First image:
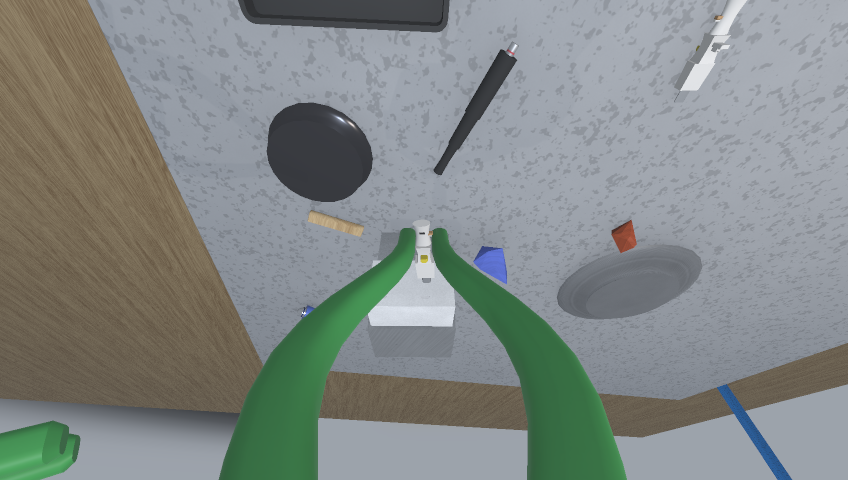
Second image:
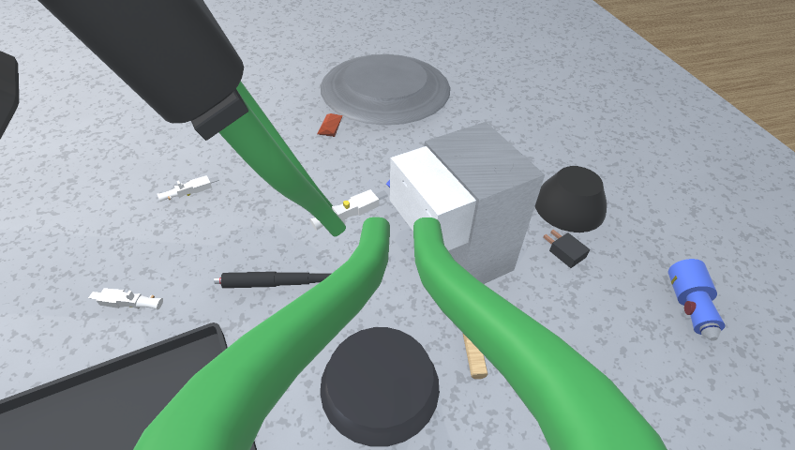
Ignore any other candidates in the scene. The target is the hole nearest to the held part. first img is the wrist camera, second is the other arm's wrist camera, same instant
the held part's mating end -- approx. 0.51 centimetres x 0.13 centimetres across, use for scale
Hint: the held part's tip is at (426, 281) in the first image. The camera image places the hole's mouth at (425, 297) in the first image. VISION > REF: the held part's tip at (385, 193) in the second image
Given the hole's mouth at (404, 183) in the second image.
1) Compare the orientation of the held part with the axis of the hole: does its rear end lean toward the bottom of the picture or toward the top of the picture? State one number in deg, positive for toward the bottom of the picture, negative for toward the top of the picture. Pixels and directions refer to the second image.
4
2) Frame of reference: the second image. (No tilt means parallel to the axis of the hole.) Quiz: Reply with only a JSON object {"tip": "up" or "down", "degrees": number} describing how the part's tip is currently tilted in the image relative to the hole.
{"tip": "up", "degrees": 4}
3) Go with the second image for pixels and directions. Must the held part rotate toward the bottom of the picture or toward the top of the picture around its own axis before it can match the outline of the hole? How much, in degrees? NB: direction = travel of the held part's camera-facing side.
Unclear from this view: somewhere between 20 degrees up and 10 degrees down. A closer look or another angle would help.
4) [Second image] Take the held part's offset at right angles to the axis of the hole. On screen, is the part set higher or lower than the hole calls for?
lower
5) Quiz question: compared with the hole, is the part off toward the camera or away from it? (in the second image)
Away from it
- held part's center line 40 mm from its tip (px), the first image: (422, 231)
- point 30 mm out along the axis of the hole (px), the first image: (425, 266)
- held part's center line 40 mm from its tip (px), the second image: (322, 220)
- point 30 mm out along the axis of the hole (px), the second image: (357, 200)
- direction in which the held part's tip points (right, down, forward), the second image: [0.84, -0.40, 0.36]
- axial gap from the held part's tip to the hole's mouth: 11.8 mm
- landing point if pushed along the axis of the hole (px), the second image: (403, 186)
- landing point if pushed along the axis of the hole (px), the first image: (426, 293)
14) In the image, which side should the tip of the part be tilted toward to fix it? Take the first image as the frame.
Left
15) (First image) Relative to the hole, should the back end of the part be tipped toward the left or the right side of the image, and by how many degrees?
Toward the right side, 4 degrees
